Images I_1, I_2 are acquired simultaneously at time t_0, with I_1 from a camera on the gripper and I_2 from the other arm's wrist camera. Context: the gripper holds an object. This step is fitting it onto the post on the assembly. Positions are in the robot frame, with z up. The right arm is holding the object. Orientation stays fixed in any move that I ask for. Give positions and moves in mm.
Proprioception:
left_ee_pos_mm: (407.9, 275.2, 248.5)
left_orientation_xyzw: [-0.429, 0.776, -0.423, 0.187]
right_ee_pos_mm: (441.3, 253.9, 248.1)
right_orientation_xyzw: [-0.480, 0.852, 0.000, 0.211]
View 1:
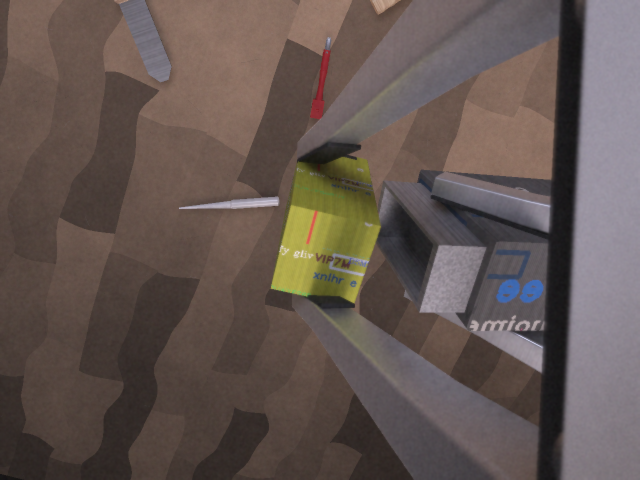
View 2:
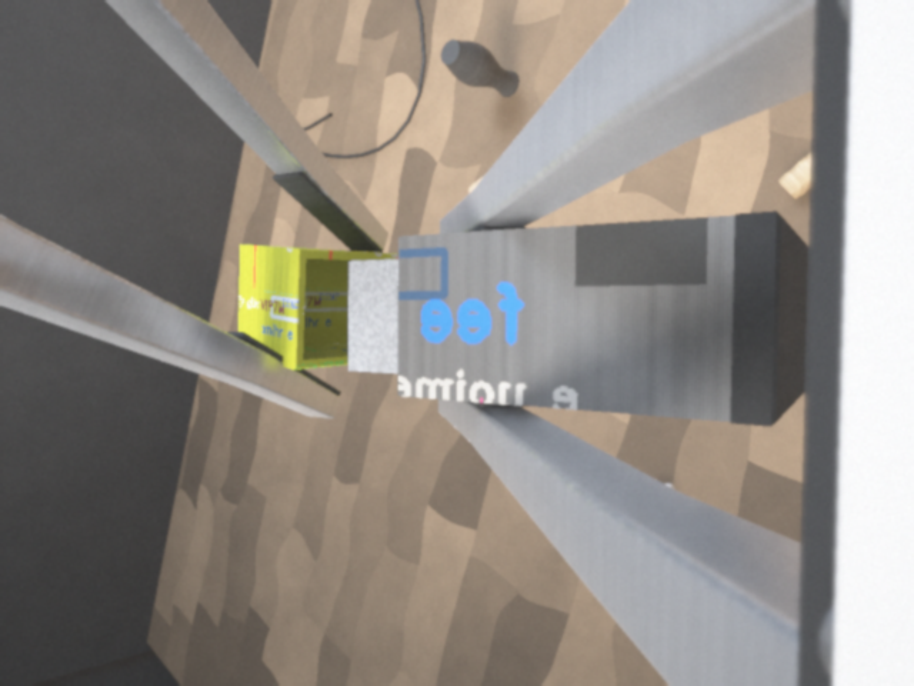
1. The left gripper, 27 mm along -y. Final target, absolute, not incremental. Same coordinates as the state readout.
(407.9, 248.2, 248.5)
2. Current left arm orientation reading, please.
[-0.429, 0.776, -0.423, 0.187]
